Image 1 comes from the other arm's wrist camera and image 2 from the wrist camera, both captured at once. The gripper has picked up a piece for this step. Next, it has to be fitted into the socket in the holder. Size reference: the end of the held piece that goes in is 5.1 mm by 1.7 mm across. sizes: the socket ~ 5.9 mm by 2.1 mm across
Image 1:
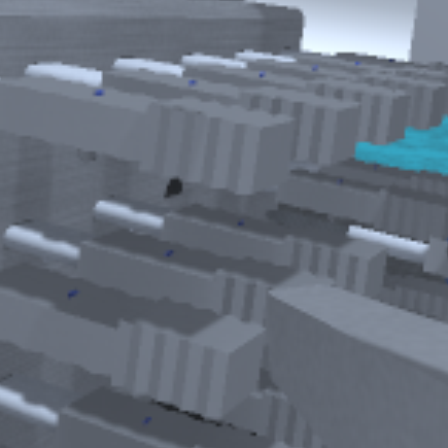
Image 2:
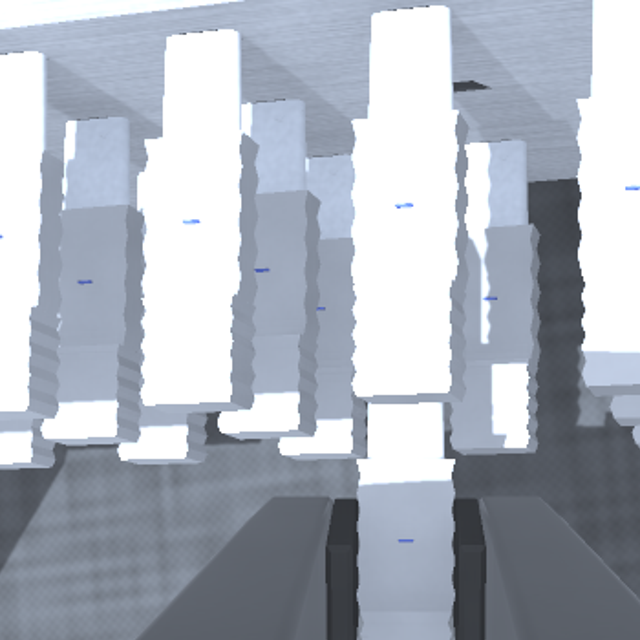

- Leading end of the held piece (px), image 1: (268, 214)
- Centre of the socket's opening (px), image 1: (174, 187)
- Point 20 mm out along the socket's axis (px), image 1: (311, 220)
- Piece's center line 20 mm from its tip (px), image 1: (423, 254)
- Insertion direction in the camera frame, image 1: [-0.87, -0.14, 0.47]
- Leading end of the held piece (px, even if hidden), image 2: (405, 246)
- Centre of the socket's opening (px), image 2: (457, 86)
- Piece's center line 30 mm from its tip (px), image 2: (405, 552)
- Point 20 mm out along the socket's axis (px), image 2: (457, 287)
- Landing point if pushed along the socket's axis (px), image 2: (406, 89)
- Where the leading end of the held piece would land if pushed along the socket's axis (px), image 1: (158, 187)
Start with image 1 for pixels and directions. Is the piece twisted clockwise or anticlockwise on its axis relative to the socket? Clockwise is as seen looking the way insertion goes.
Clockwise
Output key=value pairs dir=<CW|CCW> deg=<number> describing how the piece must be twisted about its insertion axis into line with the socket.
dir=CCW deg=15
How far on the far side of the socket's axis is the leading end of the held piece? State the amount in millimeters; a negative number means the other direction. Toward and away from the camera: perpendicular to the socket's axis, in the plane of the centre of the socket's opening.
-5
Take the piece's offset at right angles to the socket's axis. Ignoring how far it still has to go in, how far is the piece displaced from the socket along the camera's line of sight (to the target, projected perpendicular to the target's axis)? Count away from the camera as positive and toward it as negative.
-5 mm
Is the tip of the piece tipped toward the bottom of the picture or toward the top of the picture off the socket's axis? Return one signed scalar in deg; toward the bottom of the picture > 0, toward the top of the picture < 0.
-1
